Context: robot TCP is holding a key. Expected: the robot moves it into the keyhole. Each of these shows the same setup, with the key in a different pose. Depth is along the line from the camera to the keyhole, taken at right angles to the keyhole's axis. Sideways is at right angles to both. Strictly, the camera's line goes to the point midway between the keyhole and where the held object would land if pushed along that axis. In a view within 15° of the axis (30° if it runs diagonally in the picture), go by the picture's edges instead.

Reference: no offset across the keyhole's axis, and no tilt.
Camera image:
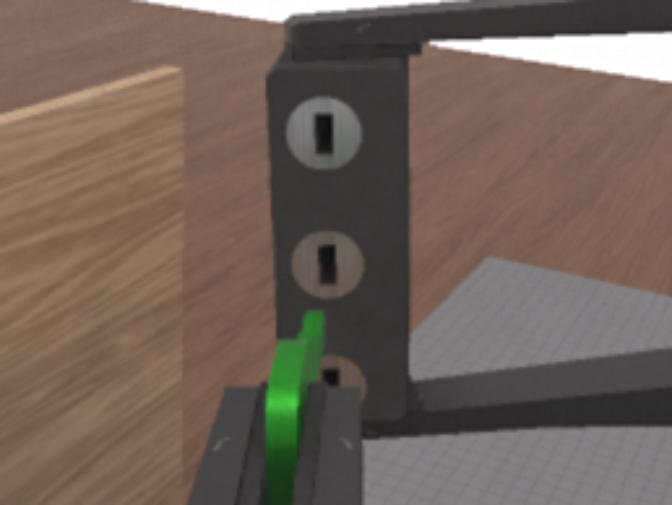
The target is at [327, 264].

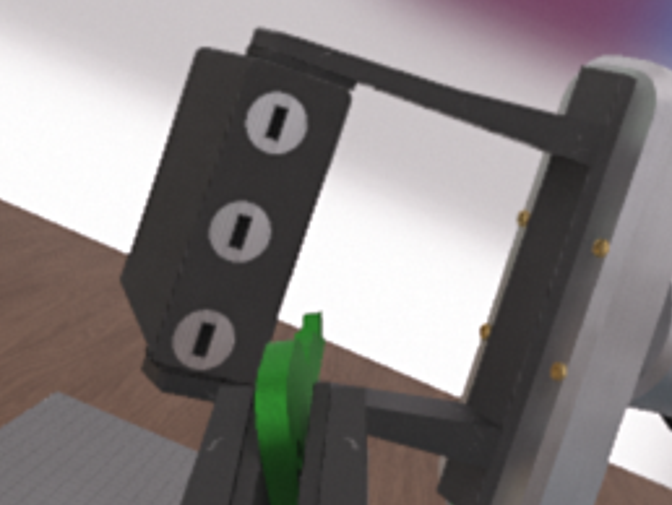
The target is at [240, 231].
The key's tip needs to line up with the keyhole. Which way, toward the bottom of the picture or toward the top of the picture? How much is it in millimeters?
up, 1.6 mm
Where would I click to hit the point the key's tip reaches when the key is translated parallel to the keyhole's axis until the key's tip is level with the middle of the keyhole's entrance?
[237, 239]

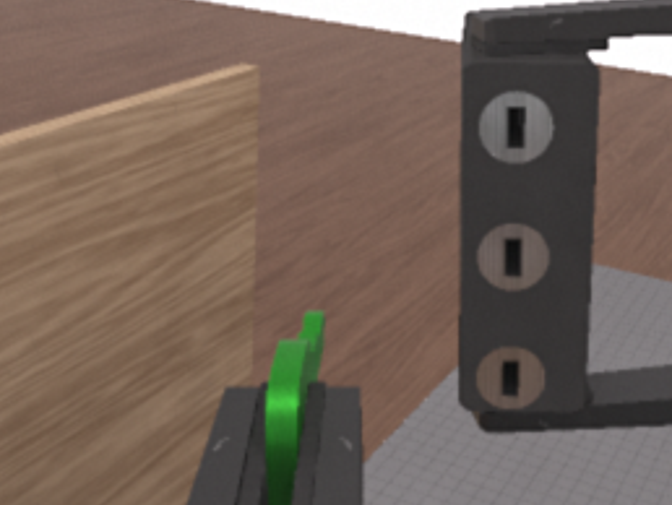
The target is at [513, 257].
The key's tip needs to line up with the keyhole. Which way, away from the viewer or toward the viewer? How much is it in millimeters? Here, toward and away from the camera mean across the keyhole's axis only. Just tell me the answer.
toward, 3.4 mm
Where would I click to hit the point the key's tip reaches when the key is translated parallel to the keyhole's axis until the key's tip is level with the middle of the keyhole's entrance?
[335, 257]

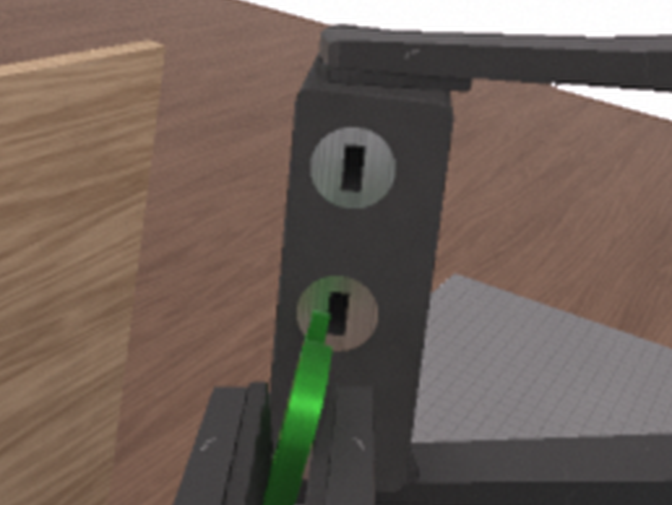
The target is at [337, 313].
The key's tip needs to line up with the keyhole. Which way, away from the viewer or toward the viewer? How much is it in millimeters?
toward, 1.0 mm
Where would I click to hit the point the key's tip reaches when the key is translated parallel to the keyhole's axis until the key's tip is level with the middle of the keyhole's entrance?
[319, 316]

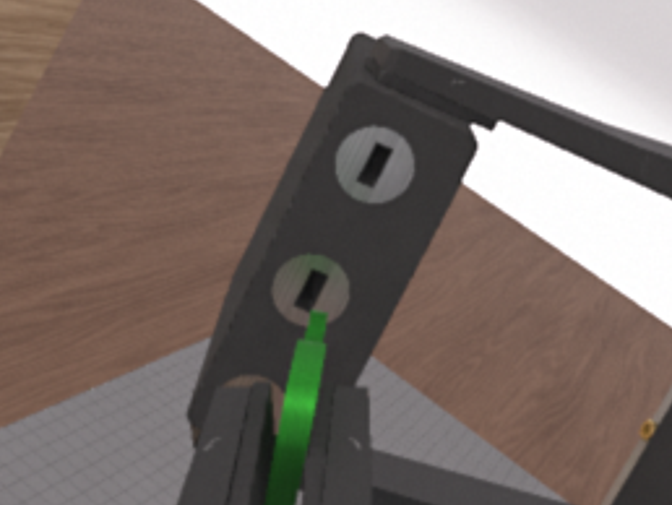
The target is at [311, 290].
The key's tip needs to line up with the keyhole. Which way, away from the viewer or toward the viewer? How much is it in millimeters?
toward, 0.3 mm
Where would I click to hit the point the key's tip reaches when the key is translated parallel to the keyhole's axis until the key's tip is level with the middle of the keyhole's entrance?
[321, 293]

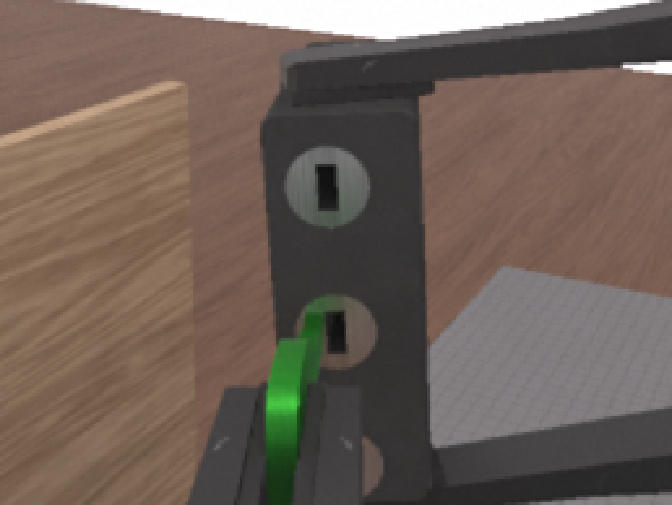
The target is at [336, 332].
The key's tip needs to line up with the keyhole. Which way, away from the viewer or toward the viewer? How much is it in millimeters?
away, 2.1 mm
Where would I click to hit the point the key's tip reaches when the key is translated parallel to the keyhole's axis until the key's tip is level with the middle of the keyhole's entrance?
[316, 316]

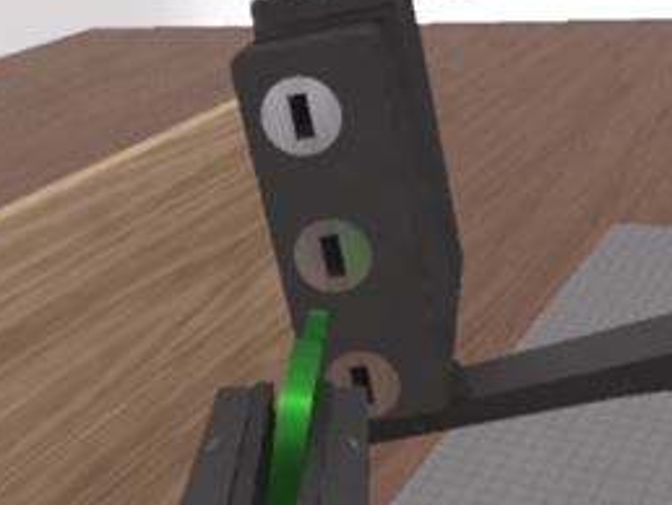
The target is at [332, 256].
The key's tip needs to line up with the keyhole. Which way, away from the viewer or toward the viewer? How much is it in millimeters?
toward, 6.4 mm
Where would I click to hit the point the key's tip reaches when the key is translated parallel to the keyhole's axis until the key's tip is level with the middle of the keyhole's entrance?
[328, 291]
